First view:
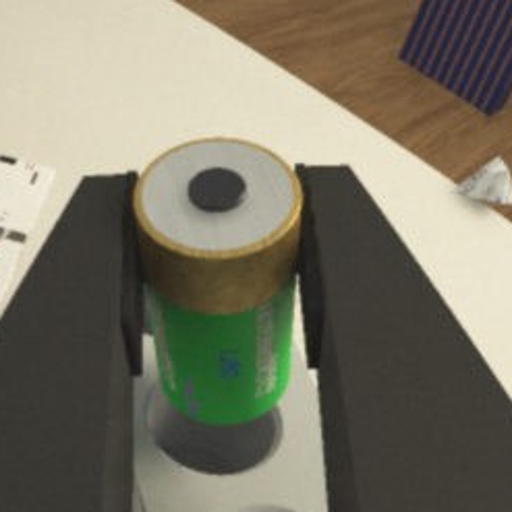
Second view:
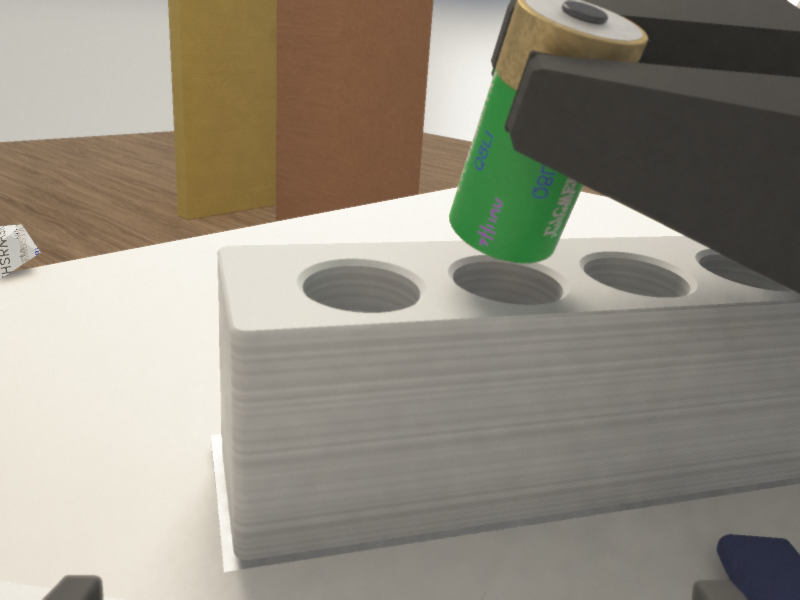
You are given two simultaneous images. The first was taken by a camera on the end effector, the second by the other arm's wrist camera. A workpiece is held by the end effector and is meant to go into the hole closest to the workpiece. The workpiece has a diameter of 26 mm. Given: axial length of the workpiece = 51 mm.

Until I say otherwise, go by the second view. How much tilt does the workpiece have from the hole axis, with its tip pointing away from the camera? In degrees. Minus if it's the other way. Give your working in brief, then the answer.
If it were straight, the workpiece would be seen about 71° from end-on
It's seen about 61° from end-on
Its rear end leans 71 - 61 = 10° toward the camera, so its tip points away from the camera
Final answer: 10

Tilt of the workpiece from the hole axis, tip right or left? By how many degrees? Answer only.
left, 10°
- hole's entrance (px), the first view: [213, 417]
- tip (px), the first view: [224, 368]
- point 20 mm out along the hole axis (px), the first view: [233, 353]
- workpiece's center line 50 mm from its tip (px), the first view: [217, 192]
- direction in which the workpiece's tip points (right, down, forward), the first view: [0.04, 0.61, 0.79]
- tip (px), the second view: [501, 231]
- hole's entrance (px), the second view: [508, 277]
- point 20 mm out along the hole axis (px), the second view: [522, 198]
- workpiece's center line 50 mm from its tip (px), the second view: [583, 15]
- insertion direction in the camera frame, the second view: [-0.09, 0.90, 0.43]
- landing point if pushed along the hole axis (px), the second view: [494, 276]
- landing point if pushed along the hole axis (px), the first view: [213, 404]

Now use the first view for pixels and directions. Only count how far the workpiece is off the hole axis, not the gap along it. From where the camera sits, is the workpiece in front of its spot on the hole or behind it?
behind

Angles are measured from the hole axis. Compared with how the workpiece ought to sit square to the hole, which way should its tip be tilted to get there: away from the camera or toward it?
Toward it

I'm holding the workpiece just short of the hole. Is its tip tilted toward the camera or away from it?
Away from the camera.
